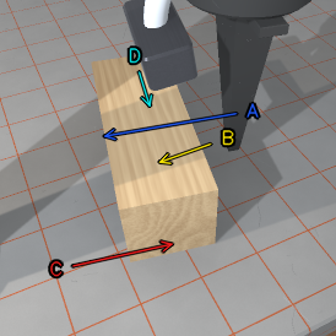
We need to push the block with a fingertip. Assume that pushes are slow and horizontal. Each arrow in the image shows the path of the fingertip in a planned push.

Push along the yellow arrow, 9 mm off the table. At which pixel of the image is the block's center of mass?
[148, 146]

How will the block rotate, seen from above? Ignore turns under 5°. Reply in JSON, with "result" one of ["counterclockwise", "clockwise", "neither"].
{"result": "neither"}
